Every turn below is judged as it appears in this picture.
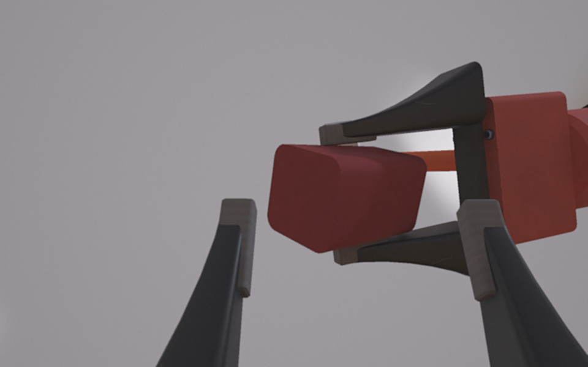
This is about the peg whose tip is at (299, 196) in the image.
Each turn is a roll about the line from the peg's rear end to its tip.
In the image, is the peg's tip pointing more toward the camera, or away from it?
toward

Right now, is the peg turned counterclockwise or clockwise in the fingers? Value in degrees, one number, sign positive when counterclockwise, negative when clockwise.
-17.0

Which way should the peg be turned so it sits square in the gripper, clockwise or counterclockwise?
counterclockwise
